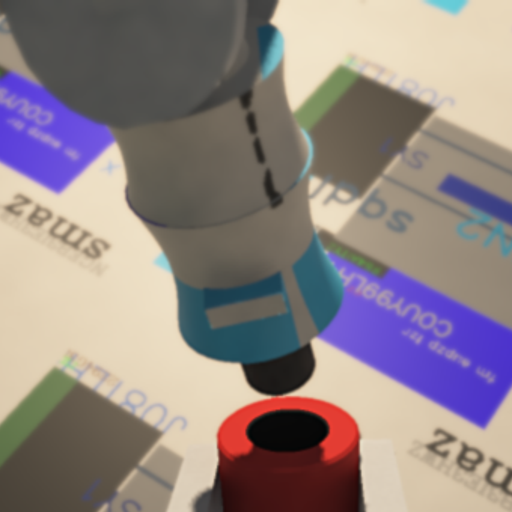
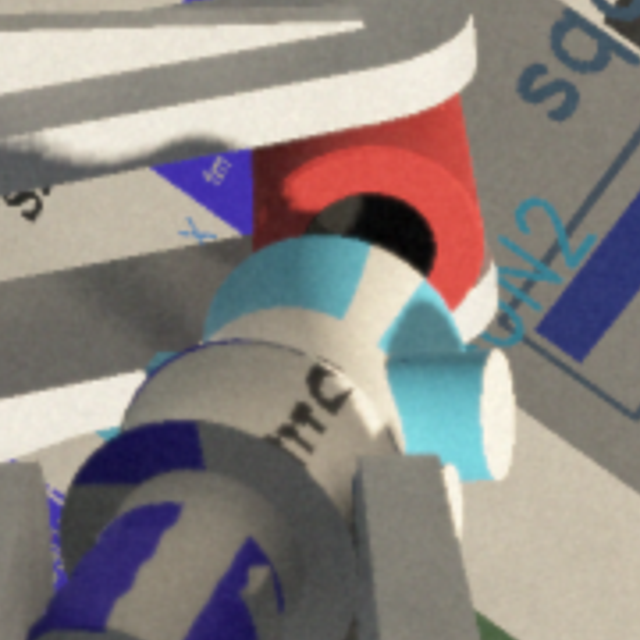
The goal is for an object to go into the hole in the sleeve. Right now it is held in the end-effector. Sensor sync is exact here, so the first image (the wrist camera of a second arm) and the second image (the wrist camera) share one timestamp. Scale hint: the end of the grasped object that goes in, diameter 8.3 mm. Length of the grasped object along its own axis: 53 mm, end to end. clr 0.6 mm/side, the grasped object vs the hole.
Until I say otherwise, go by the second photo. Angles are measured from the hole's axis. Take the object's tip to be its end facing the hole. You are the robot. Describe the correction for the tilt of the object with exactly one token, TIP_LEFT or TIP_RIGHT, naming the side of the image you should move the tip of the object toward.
TIP_LEFT
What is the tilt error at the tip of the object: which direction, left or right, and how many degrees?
Right, 16°
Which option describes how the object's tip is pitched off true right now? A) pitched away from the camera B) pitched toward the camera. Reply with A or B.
A
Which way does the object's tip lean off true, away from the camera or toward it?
Away
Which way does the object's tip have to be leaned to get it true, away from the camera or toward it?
Toward
